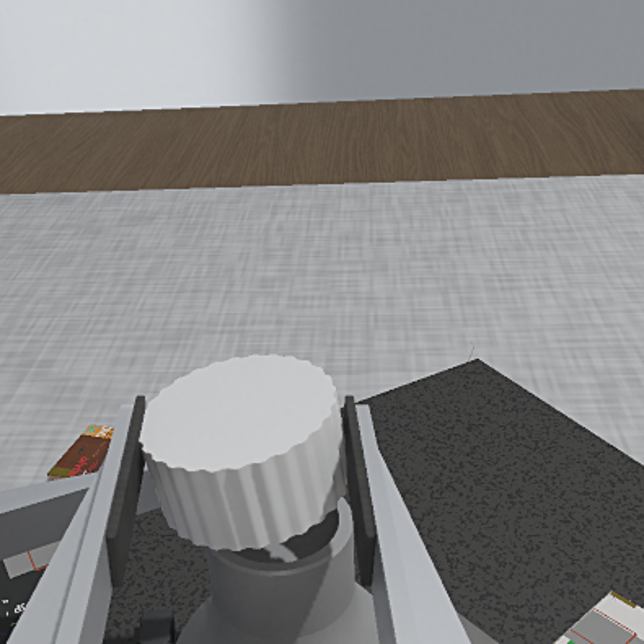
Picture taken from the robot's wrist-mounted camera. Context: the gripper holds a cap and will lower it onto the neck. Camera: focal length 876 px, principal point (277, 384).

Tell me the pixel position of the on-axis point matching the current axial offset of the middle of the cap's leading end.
(273, 473)
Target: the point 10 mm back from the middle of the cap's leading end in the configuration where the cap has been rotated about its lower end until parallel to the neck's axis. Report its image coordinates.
(251, 445)
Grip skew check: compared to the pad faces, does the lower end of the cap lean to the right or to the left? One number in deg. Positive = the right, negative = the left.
11.5
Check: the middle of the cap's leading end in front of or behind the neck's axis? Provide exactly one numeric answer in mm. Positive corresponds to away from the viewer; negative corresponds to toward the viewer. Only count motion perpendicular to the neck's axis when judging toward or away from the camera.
-2.8
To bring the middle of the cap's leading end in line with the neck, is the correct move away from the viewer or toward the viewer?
Away
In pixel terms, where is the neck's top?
(277, 519)
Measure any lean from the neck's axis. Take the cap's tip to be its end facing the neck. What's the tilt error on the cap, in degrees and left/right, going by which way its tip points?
7.3° right
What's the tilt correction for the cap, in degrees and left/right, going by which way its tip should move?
7.3° left
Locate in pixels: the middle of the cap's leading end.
(255, 483)
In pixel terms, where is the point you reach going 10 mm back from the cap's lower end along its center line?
(245, 445)
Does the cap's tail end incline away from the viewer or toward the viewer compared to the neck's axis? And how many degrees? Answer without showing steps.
0.6° away
